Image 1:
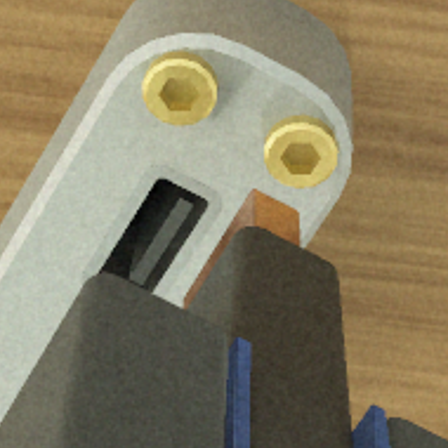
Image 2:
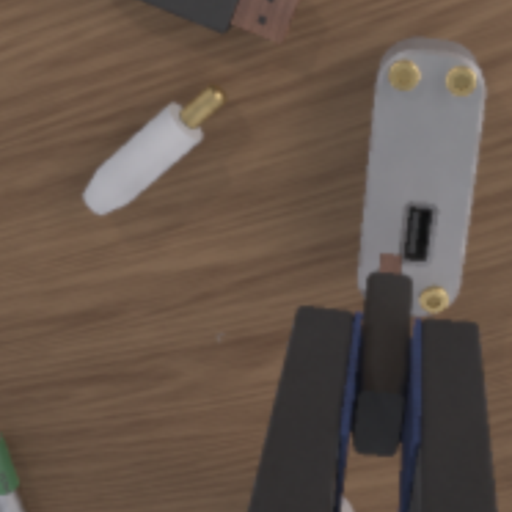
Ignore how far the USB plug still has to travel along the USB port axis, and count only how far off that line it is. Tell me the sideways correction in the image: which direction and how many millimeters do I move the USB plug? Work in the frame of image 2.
Right, 6 mm
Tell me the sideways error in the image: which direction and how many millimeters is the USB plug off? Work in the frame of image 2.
Left, 6 mm
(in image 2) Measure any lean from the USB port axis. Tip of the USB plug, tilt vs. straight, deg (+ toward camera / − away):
5°
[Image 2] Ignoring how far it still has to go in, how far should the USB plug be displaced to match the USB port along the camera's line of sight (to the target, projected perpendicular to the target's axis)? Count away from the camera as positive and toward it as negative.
-7 mm
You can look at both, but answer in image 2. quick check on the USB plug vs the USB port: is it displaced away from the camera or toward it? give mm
away from the camera, 7 mm
